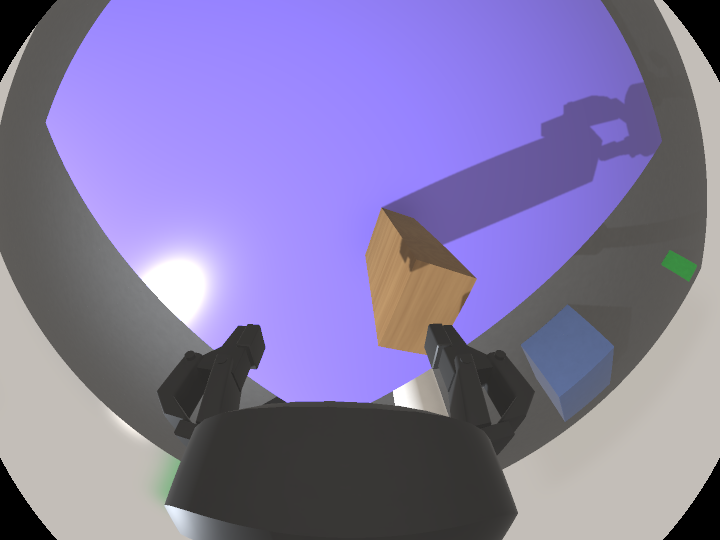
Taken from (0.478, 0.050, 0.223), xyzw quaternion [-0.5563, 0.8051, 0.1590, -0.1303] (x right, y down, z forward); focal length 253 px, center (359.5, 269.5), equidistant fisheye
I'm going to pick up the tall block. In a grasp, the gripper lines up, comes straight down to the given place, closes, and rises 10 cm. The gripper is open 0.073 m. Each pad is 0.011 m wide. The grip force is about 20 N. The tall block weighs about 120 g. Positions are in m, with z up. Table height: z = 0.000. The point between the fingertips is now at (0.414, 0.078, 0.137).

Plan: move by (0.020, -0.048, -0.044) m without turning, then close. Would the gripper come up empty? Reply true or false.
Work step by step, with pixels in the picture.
Open fingertips: (346, 231) and (473, 234)
Their height above the table: 0.093 m
Way in: clear.
The fingers overlap it by 0.035 m from their tips.
They meet a corner or a slope.
That's too steep for friction to hold.
Answer: true

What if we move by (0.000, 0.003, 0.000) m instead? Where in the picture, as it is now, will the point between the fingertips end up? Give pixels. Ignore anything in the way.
(336, 340)

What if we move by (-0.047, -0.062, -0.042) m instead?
(459, 319)
